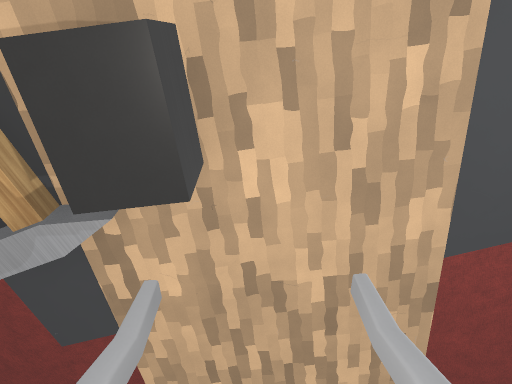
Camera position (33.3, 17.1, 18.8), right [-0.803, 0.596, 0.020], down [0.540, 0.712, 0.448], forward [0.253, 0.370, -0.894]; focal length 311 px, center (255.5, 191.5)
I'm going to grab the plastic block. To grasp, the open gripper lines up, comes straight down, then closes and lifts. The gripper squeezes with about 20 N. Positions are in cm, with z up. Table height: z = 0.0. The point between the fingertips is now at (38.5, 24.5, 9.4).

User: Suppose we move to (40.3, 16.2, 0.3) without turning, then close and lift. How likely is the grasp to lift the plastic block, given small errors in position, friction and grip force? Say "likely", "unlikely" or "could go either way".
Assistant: likely
